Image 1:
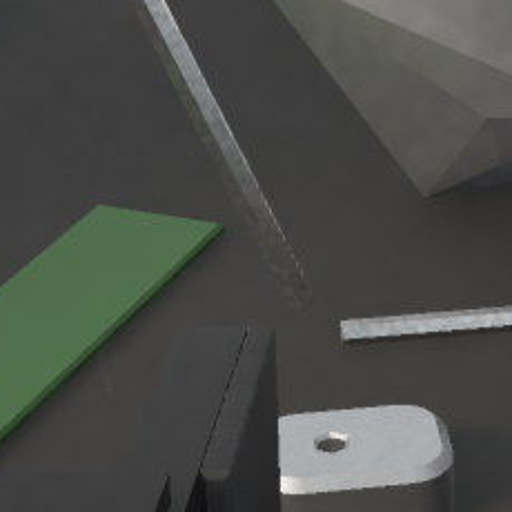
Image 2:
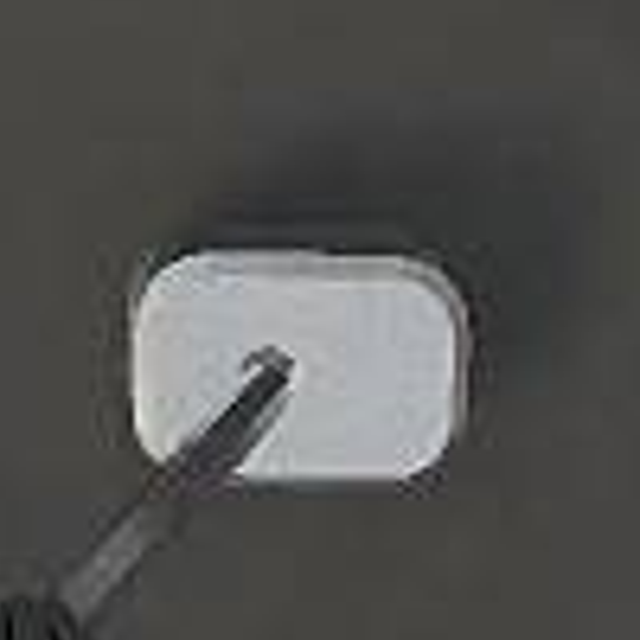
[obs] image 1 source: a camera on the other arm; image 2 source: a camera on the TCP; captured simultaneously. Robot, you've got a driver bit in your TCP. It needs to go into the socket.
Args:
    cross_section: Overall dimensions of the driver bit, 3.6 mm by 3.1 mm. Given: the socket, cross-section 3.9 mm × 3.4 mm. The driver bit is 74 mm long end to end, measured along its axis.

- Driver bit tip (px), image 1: [302, 302]
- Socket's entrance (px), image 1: [331, 442]
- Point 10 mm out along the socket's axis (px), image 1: [327, 372]
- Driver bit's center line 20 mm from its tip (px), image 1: [231, 164]
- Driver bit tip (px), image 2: [267, 388]
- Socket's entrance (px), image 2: [269, 377]
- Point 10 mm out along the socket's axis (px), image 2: [285, 422]
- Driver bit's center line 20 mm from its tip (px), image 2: [185, 483]
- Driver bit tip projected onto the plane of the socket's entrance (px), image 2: [241, 313]
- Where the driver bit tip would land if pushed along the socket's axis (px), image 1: [311, 424]

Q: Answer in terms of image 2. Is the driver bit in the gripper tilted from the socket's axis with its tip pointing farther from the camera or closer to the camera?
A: Farther

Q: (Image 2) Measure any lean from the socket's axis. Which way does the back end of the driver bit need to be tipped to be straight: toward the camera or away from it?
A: The back end needs to be tipped away from the camera.

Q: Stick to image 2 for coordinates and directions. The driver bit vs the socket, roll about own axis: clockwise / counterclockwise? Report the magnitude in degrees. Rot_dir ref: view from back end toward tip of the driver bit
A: Can't tell exactly from this view: probably between 18 degrees clockwise and 11 degrees counterclockwise. I'd look again from closer, or from another side.

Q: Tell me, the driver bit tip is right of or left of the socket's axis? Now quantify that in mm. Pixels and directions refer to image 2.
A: 0.4 mm left

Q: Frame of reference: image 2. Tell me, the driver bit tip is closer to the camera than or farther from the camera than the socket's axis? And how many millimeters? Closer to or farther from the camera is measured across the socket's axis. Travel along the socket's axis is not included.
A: 5.1 mm closer

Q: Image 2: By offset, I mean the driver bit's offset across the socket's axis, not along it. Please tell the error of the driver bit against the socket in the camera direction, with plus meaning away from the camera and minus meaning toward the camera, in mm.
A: -5.1 mm
